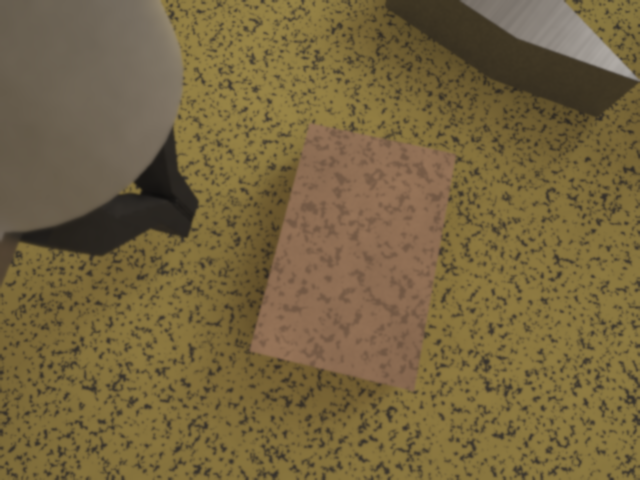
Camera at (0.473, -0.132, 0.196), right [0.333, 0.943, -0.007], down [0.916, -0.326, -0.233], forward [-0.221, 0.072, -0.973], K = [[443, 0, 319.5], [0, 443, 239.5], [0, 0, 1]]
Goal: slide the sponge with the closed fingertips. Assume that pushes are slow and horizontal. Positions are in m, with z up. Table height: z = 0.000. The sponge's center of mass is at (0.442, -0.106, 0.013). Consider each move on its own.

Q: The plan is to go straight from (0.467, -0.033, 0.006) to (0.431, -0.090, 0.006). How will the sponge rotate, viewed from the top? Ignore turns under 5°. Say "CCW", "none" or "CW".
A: CCW

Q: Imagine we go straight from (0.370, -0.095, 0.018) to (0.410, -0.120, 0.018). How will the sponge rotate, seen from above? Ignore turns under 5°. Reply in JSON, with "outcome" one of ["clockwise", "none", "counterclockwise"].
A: {"outcome": "counterclockwise"}
